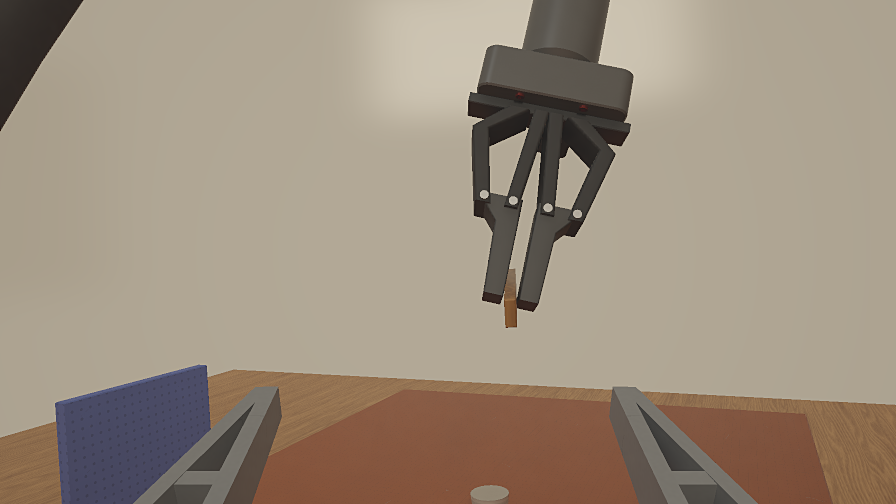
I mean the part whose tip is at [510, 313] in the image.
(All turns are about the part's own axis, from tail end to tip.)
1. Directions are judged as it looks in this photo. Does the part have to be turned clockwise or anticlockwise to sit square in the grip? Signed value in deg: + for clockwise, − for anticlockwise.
15
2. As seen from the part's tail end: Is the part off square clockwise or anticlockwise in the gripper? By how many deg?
Clockwise, 15°
